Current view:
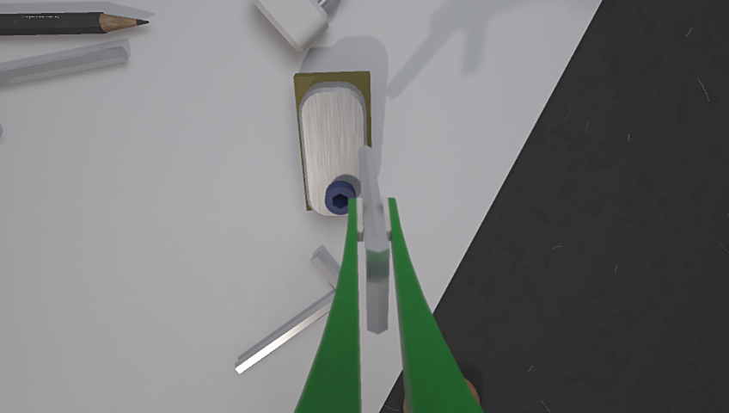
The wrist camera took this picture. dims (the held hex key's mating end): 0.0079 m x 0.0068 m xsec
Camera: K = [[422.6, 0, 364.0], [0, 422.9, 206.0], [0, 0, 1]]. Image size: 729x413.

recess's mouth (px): x=340, y=201
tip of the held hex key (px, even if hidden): x=365, y=152
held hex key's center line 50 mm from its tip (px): x=371, y=204
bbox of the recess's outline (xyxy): [332, 194, 347, 208]
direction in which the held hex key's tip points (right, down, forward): [-0.04, -0.49, 0.87]
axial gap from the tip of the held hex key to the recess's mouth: 1.9 mm
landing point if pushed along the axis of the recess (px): x=365, y=151
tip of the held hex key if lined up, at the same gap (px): x=340, y=203

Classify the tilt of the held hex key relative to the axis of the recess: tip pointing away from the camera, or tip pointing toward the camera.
toward

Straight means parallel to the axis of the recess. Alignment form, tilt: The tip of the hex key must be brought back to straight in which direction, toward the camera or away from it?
The tip must be brought back 2° away from the camera.

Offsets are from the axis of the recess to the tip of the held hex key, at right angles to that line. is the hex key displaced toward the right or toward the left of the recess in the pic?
toward the right

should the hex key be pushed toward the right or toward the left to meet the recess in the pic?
toward the left

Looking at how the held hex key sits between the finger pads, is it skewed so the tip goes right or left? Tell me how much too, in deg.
left, 1 degree

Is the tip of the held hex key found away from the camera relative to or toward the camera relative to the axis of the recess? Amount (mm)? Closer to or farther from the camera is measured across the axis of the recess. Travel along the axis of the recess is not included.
toward, 26.4 mm

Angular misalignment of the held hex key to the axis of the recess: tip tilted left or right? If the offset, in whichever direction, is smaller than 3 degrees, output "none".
none
